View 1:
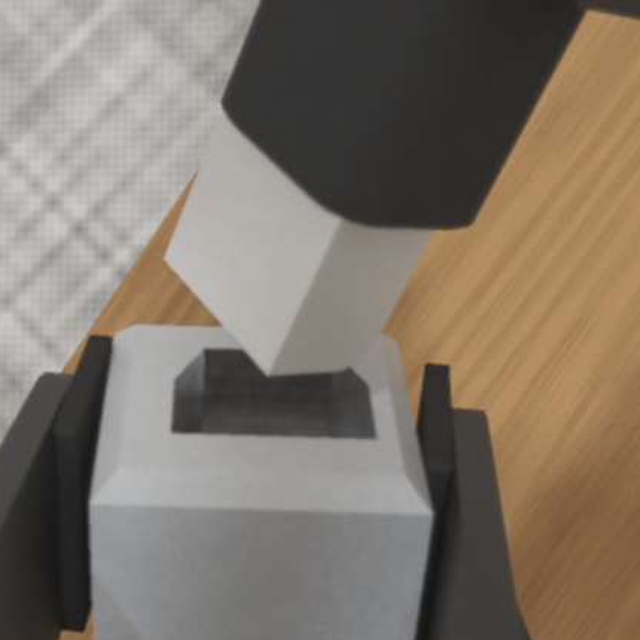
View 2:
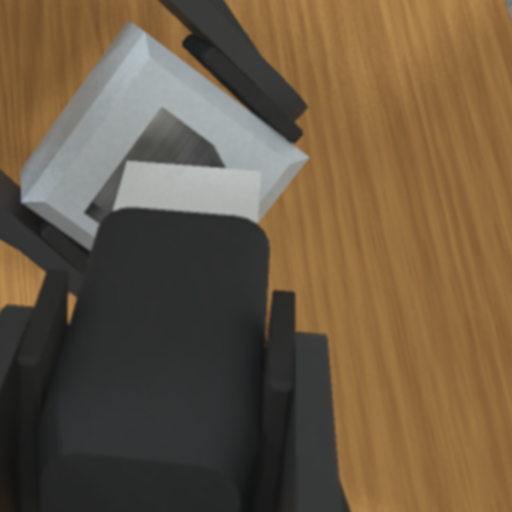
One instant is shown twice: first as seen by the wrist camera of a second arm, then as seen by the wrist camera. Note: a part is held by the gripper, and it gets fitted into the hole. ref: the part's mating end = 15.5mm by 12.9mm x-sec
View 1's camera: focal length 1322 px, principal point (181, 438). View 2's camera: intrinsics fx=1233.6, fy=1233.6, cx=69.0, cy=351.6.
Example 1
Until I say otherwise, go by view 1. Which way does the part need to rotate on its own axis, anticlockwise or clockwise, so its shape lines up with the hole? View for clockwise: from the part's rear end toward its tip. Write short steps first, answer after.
Across its tip, its midline runs from (224, 261) to (329, 373)
Matched to the hole, that would run from (184, 284) to (362, 345)
So it's rolled about 55° clockwise
Answer: anticlockwise
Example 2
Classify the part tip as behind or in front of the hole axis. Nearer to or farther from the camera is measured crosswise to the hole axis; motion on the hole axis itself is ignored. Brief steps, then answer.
View 1: tip at (274, 315), hole at (271, 390)
View 2: tip at (190, 214), hole at (165, 191)
Let g be the gap along the axis, d the offset away from view 1's camera, and s the offset to the right in view 1
s ≈ -0.2 mm
In view 1 it looks 6.1 mm out along the axis: 0.85 g + 0.53 d = 6.1
In view 2 it looks 3.9 mm out along the axis: 0.23 g + 0.92 d + 0.31 s = 3.9
Solving: g = 5.3 mm, d = 3.0 mm
Answer: behind
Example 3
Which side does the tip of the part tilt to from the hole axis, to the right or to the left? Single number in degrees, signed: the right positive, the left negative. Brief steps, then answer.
Tip at (274, 315)
20 mm back along its center line: (378, 89)
If it were straight, that would be at (289, 71)
The difference has a component of 90.4 px to the right
At about 13.87 px/mm, that's 90.4 / 13.87 = 6.5 mm
Its rear end leans asin(6.5 / 20) = 19° that way, so its tip points to the left
Answer: -19
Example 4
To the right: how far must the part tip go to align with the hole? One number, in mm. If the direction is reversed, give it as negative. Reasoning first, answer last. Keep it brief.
Tip at (274, 315), hole at (271, 390)
Gap along the axis ≈ 5.4 mm
Pushed straight in, it lands at (271, 372)
Its miss has a component of 1.9 px to the left
Scale that way ≈ 12.2 px/mm
Offset = 1.9 / 12.2 = 0.2 mm
Answer: 0.2
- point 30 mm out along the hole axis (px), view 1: (295, 19)
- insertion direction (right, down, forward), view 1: [-0.02, 0.83, 0.56]
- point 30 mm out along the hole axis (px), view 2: (200, 250)
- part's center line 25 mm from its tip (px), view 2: (171, 326)
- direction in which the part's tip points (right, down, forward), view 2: [0.16, -0.55, 0.82]
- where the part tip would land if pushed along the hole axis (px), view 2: (184, 205)
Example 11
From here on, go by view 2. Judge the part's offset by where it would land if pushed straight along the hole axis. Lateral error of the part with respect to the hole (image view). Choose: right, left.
Right
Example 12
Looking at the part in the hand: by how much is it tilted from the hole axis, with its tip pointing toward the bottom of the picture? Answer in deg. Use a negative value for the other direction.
-15
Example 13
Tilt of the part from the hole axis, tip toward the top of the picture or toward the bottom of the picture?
up
